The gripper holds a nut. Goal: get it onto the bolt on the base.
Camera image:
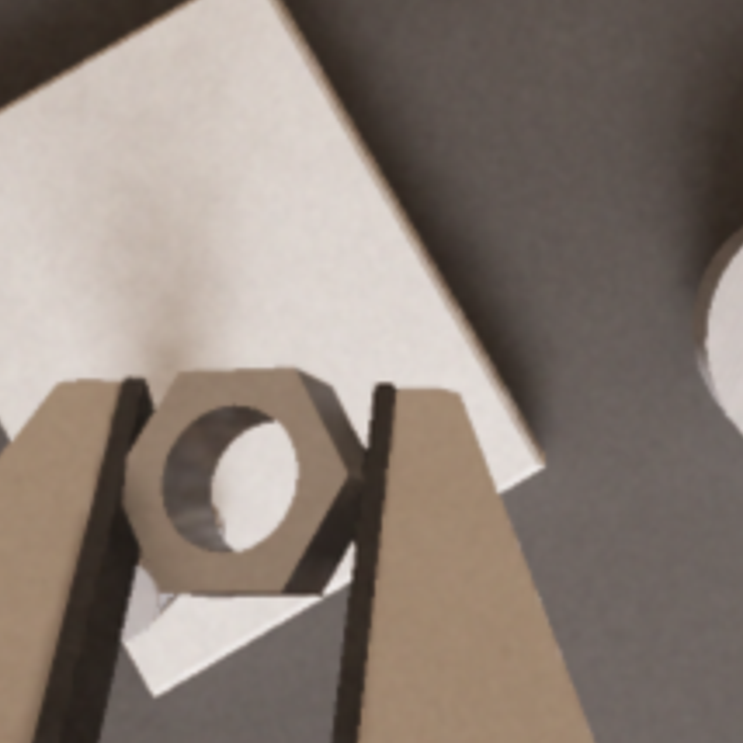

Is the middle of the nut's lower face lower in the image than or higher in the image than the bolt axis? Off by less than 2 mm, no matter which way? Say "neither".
Higher

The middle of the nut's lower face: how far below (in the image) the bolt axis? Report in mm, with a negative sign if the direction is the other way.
-17.6

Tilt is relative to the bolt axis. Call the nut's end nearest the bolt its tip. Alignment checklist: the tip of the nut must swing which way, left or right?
left

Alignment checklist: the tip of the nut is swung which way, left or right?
right

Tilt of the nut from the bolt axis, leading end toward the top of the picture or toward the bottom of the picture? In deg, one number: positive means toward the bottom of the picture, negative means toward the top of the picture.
16

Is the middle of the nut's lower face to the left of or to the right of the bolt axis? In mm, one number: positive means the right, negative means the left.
21.8

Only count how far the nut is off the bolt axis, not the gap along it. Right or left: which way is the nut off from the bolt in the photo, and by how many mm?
Right, 21.8 mm
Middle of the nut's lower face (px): (273, 490)
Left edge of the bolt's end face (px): (73, 600)
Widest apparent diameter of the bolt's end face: 87 px
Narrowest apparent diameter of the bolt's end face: 85 px
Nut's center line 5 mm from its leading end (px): (241, 481)
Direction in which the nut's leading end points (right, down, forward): [0.23, 0.33, 0.92]
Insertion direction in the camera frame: [0.00, 0.06, 1.00]
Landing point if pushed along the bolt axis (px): (360, 402)
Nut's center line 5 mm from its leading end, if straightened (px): (258, 506)
